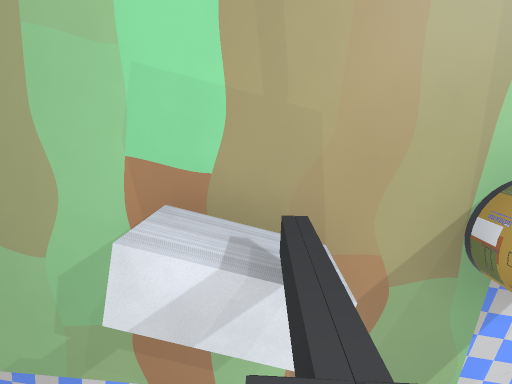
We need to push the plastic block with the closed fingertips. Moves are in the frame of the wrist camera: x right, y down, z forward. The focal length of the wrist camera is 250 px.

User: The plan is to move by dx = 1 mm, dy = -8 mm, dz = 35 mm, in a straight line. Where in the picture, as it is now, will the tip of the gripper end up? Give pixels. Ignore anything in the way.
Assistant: (286, 211)

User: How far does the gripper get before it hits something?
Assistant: All the way
